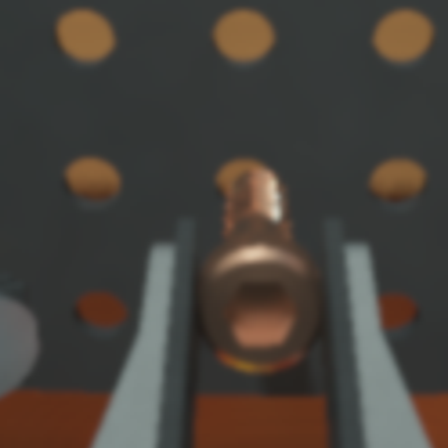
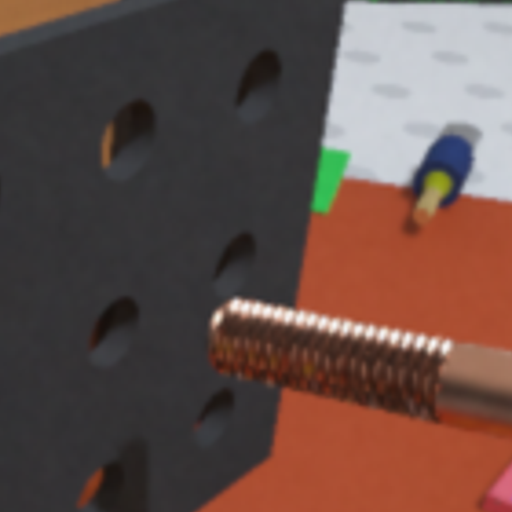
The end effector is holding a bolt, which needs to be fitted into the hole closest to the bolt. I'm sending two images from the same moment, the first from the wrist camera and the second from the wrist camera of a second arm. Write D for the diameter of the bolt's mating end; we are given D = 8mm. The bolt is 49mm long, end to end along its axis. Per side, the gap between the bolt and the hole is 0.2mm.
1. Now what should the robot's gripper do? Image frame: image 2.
Tilt the bolt's back end 11° toward the bottom of the picture and 7° to the far side, pivoting on its leading end. Move the bolt 4.9 mm toward the bottom of the picture and 1.2 mm to the far side. Then slide it straight in.
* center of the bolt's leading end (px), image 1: (256, 196)
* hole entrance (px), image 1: (244, 186)
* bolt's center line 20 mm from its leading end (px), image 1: (257, 234)
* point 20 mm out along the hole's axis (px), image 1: (240, 251)
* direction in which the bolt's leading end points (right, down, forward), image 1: [-0.01, -0.08, 1.00]
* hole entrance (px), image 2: (114, 332)
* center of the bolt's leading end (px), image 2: (227, 336)
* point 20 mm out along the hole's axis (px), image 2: (264, 408)
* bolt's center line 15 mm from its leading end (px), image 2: (357, 363)
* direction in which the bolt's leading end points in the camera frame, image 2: [-0.76, -0.19, 0.62]
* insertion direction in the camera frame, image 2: [-0.75, -0.39, 0.53]
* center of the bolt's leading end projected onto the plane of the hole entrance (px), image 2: (128, 289)
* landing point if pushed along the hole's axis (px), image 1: (257, 157)
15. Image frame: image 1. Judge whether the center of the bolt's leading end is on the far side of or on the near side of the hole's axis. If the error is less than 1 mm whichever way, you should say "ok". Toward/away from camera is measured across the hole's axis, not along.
near side
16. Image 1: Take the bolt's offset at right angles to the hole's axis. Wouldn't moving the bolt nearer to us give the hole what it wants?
No
